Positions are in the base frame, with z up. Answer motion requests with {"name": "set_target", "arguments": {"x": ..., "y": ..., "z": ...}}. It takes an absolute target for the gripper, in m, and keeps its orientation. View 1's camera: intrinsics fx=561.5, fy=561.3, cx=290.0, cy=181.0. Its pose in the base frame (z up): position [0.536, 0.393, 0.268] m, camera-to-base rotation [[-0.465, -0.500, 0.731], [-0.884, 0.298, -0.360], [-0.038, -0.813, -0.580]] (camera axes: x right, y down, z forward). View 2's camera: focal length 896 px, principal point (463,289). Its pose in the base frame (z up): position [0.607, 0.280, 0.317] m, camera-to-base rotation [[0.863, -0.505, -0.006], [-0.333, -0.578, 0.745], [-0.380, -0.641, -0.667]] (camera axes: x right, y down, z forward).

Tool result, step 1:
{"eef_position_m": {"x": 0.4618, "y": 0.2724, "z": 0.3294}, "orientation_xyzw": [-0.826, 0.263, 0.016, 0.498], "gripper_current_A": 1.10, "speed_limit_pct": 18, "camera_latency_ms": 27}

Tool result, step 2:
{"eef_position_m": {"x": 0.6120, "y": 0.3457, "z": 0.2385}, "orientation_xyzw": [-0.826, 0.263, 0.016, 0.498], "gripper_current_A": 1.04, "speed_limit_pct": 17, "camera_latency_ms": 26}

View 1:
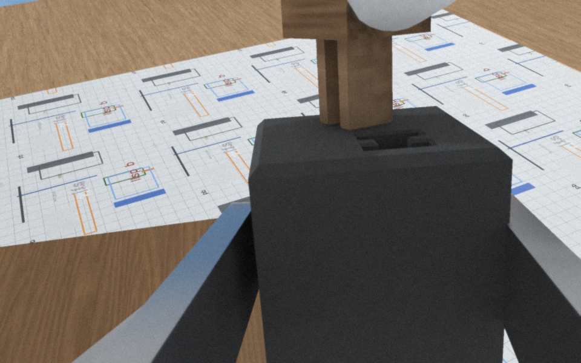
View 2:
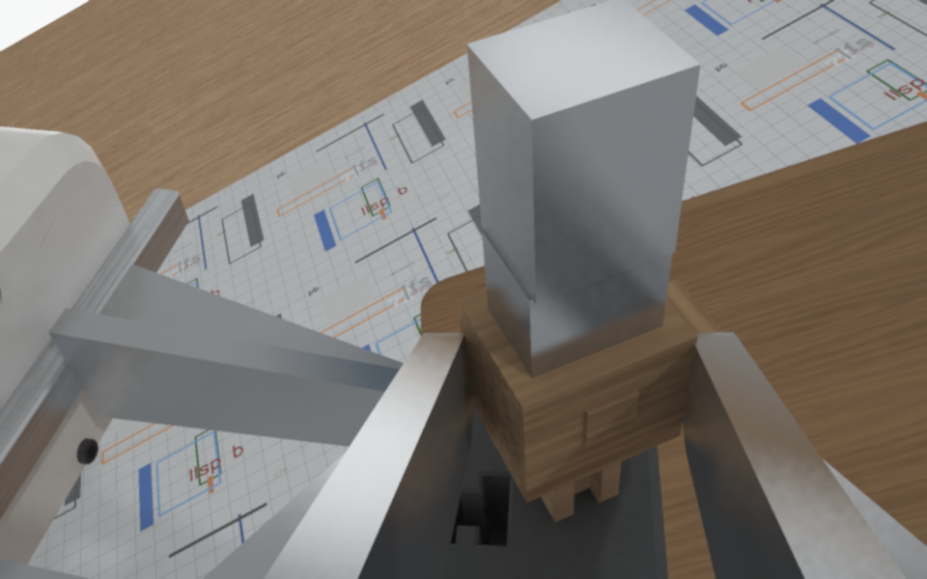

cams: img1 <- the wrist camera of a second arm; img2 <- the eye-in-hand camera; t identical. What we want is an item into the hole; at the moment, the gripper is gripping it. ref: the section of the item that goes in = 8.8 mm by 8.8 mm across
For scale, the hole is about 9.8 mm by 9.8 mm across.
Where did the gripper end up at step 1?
{"x": 0.4618, "y": 0.2724, "z": 0.3294}
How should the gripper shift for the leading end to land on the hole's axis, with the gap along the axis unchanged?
{"name": "set_target", "arguments": {"x": 0.5996, "y": 0.3474, "z": 0.2424}}
